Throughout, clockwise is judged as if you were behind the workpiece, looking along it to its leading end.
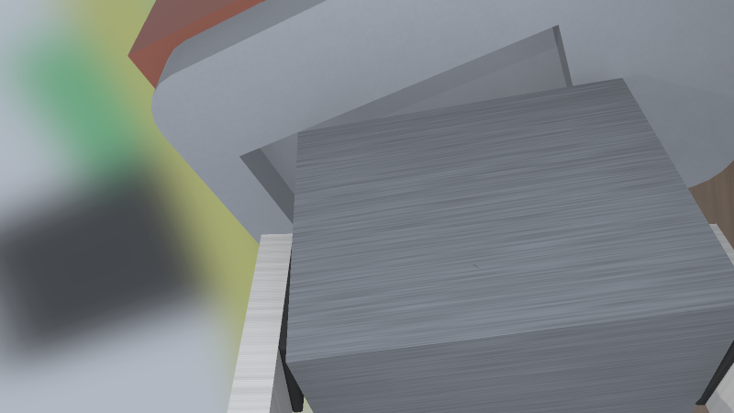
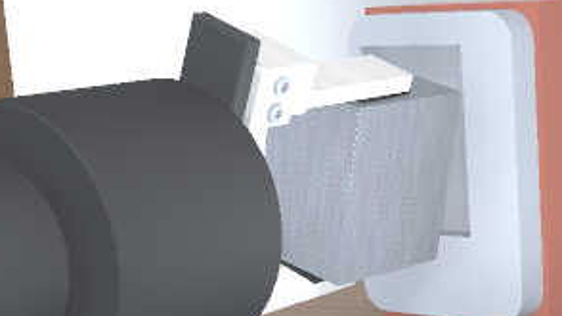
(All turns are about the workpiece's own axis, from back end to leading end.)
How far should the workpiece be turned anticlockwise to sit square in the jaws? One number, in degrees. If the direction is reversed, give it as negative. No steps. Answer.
-8
